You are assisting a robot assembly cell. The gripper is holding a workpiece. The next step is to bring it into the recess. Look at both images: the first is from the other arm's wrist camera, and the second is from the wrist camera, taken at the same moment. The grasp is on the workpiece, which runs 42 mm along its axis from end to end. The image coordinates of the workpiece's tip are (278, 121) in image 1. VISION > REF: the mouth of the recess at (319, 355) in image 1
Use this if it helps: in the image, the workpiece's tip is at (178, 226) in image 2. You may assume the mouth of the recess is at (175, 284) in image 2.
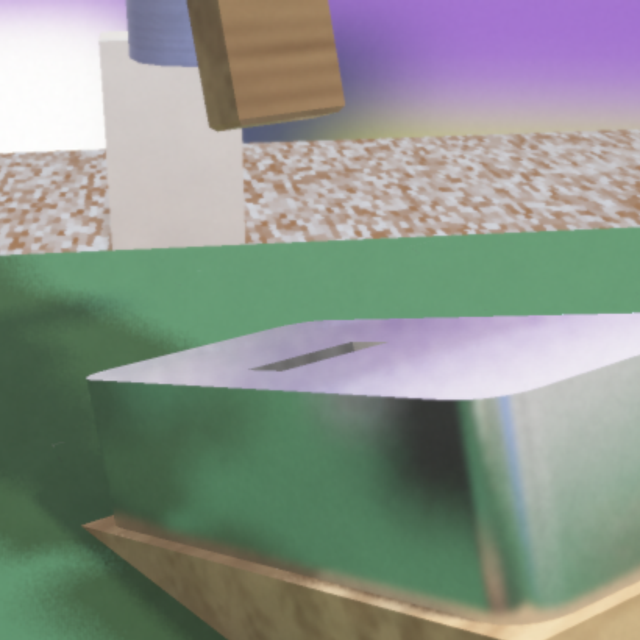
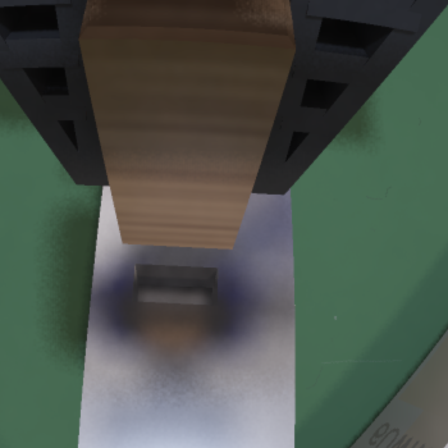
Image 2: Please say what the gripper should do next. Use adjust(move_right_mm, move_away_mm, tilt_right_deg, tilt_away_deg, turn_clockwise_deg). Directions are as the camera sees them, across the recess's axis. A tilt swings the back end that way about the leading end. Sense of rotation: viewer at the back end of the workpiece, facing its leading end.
adjust(0.0, 0.0, 0, 0, 0)
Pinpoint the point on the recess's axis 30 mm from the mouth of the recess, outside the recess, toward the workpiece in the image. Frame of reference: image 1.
(277, 113)
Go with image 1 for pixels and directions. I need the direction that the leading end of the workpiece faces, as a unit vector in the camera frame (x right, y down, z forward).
[0.17, 0.97, 0.15]
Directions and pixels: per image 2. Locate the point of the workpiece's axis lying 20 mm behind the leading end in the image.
(181, 155)
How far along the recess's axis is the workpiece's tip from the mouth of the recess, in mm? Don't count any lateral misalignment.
29.0 mm
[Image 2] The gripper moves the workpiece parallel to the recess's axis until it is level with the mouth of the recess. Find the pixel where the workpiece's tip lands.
(175, 284)
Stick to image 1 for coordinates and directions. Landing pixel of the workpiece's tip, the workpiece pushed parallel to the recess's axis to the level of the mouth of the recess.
(319, 355)
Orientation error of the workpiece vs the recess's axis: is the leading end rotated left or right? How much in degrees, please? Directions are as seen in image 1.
0°
